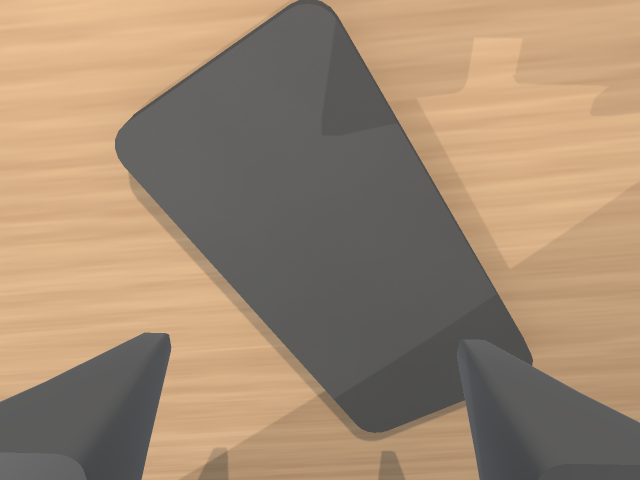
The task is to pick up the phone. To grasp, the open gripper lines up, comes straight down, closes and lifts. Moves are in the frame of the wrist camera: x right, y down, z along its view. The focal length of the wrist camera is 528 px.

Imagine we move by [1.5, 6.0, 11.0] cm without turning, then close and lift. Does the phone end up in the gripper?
No

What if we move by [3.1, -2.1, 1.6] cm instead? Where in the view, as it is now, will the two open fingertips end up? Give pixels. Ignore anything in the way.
[308, 247] and [561, 253]

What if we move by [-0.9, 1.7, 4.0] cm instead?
[177, 372] and [393, 376]

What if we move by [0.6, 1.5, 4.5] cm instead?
[230, 361] and [438, 366]

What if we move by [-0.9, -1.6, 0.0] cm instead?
[128, 269] and [416, 275]

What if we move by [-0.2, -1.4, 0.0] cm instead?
[159, 279] and [447, 285]

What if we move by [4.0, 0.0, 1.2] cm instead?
[345, 331] and [606, 337]
